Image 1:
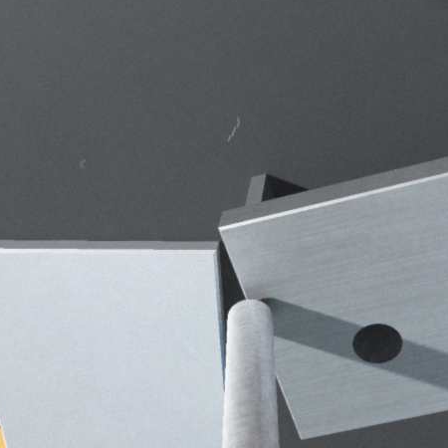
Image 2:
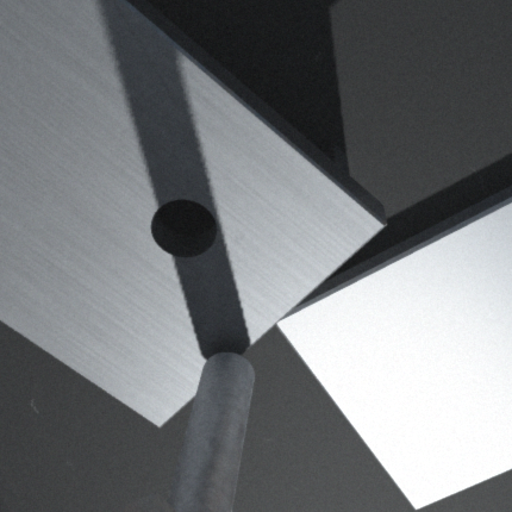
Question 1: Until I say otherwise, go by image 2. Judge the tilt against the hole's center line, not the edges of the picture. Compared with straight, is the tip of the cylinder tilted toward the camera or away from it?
The tip is tilted 4° away from the camera.
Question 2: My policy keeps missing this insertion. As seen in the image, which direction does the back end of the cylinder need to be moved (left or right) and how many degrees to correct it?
Right, 4 degrees
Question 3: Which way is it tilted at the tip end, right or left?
right
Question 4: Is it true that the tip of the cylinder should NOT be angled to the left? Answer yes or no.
no
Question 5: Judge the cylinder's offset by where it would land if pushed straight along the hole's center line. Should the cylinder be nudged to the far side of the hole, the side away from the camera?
No
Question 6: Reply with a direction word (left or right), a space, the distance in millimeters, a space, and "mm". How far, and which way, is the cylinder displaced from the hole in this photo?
right 9 mm
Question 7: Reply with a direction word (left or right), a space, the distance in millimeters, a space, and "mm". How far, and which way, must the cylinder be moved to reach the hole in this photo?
left 9 mm
